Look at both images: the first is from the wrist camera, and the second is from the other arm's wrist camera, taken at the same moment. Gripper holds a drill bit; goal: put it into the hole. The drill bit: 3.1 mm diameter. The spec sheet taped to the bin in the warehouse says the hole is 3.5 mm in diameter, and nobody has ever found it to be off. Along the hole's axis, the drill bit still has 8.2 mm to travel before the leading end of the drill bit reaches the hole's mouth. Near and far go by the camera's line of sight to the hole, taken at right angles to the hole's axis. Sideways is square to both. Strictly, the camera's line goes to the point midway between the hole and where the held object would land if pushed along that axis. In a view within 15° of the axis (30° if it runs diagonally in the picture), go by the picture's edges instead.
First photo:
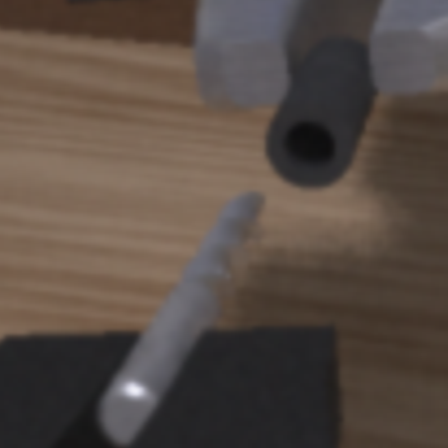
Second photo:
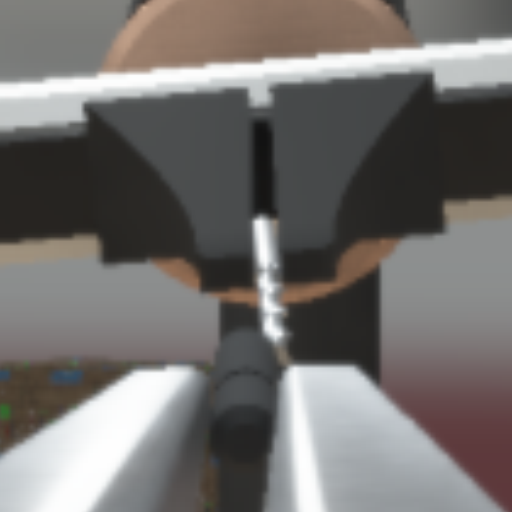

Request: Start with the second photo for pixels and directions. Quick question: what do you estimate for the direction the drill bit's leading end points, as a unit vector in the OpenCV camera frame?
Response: [0.08, 0.23, -0.97]
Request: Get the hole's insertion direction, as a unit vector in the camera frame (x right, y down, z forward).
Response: [0.05, 0.17, -0.98]
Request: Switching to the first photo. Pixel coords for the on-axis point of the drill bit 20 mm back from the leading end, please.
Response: [208, 281]
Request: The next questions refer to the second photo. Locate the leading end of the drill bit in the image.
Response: [280, 354]
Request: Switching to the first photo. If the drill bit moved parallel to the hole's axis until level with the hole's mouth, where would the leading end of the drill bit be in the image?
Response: [264, 180]
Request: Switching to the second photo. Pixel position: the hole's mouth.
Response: [246, 359]
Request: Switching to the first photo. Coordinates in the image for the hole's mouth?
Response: [309, 146]
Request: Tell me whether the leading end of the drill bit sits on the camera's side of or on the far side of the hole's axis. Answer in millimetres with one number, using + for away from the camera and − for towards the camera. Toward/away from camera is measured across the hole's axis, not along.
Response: 3.6
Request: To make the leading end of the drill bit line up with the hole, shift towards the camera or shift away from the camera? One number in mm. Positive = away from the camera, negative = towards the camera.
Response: -3.6
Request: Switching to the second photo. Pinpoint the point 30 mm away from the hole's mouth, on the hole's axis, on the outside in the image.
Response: [246, 284]
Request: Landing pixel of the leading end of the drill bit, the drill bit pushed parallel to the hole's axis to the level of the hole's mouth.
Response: [281, 378]
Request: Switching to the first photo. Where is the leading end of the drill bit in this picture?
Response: [248, 212]
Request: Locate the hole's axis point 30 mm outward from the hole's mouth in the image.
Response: [252, 272]
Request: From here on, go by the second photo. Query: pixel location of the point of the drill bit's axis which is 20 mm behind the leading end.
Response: [272, 294]
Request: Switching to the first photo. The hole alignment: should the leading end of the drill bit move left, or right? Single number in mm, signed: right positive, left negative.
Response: 1.7
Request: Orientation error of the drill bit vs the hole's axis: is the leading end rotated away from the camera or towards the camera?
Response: away
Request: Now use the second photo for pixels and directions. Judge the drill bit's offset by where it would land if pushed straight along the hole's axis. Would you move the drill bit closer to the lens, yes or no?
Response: Yes
